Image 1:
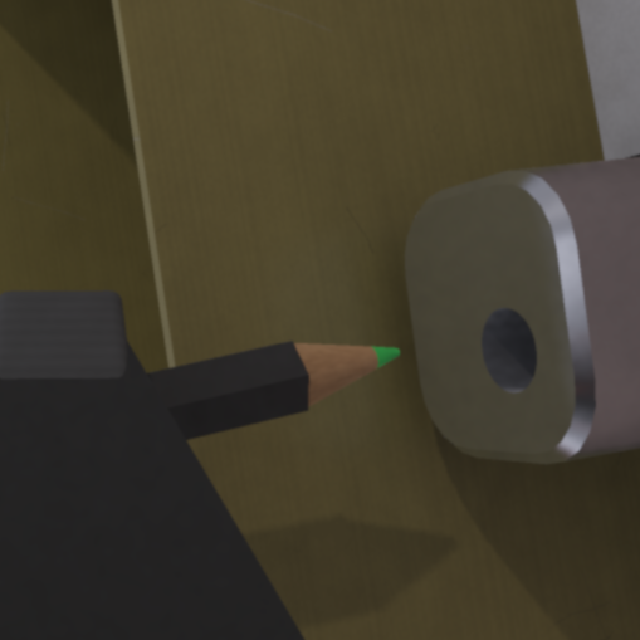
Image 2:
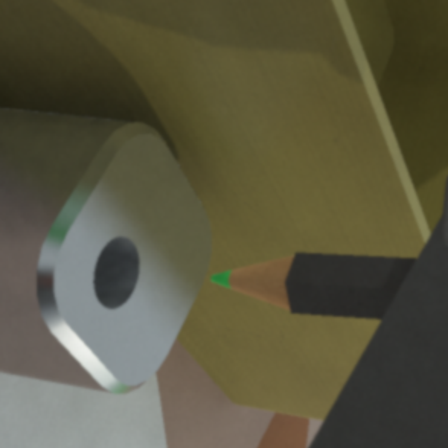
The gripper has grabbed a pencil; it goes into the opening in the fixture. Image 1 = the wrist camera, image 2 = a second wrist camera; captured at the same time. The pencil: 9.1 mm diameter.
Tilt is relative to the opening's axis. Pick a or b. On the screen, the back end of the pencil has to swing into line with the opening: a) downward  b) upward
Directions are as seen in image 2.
a
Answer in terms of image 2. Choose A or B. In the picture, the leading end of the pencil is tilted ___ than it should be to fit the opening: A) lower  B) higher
A
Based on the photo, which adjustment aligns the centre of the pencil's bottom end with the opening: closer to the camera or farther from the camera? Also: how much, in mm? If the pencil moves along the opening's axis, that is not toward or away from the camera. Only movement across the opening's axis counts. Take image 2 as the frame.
closer, 2 mm
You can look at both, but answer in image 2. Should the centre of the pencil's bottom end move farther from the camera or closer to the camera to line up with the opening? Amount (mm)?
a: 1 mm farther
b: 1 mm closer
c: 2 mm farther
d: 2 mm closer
d
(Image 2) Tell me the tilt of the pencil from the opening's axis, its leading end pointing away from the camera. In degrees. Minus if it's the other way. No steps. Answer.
3
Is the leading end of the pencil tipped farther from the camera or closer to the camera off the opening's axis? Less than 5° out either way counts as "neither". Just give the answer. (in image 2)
neither
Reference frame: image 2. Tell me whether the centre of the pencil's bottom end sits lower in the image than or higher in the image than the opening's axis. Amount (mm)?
higher, 1 mm
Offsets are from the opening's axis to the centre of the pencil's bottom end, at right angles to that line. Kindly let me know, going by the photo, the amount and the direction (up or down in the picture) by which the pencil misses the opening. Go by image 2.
Up, 1 mm
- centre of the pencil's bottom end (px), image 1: (397,352)
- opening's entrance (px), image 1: (508,350)
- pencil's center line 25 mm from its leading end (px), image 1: (194,399)
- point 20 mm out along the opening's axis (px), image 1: (353,373)
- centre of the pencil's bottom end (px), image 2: (212,278)
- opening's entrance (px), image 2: (117,272)
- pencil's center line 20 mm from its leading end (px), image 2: (349,286)
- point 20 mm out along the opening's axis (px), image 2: (250,292)
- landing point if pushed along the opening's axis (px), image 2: (129,265)
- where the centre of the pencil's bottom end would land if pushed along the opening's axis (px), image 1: (494,337)
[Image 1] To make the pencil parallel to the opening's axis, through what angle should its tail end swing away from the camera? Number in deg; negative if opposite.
-3
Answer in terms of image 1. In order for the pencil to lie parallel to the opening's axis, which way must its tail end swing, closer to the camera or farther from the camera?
closer
